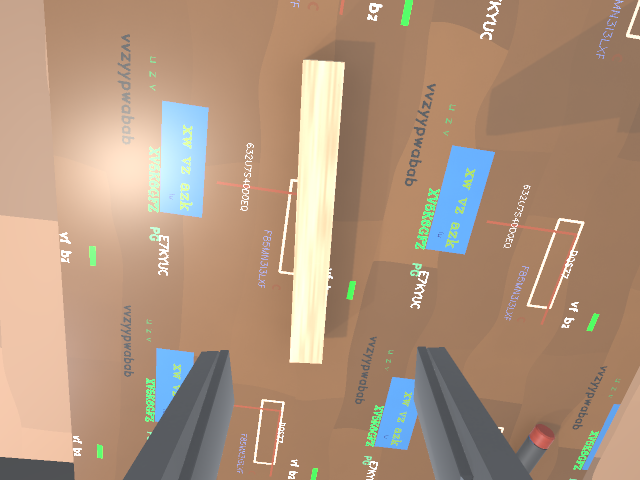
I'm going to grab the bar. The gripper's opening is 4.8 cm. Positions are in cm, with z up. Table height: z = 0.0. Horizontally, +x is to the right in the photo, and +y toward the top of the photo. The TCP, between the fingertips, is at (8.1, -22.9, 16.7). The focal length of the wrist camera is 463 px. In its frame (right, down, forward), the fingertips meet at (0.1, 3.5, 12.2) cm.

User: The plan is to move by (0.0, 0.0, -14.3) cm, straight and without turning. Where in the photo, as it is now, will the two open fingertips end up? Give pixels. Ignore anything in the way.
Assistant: (276, 206) and (364, 205)

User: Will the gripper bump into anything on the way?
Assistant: No
